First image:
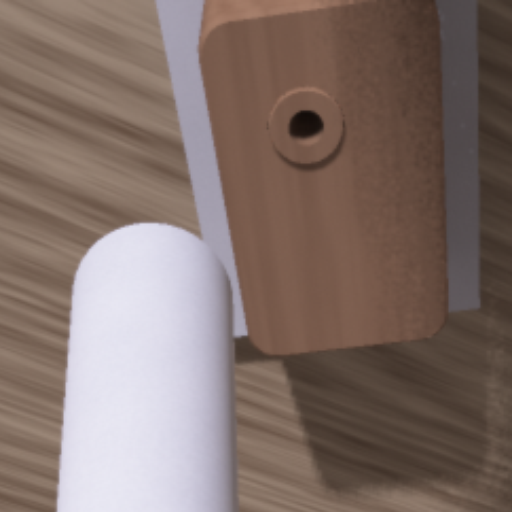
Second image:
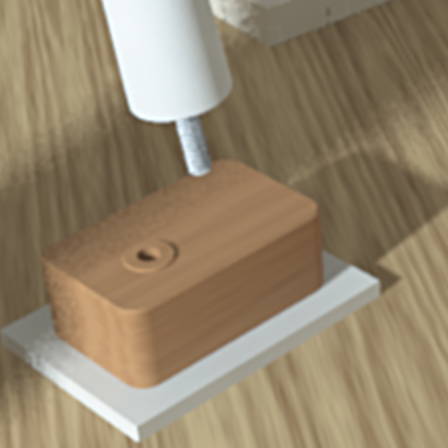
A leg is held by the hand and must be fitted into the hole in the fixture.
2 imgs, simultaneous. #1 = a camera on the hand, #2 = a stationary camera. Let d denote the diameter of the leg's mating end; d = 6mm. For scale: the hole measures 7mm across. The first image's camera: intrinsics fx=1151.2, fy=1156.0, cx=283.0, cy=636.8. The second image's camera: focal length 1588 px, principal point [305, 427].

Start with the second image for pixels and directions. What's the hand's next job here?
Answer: Tilt the leg's tail end 7° to the right, pivoting on its tip. Shift the leg 16.8 mm to the left and 22.1 mm away from the viewer. Then slide it straight in.
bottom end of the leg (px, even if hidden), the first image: [154, 247]
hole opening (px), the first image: [306, 128]
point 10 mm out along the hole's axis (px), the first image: [306, 150]
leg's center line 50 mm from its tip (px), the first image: [151, 387]
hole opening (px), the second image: [148, 254]
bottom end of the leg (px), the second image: [200, 169]
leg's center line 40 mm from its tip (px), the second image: [163, 26]
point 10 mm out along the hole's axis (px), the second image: [144, 224]
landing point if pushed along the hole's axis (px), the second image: [214, 291]
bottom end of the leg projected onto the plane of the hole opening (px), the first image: [169, 150]
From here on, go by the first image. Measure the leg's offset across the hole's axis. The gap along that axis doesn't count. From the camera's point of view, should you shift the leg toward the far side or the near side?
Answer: The near side
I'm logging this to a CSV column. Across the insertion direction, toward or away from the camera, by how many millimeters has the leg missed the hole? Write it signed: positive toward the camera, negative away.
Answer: -6.9
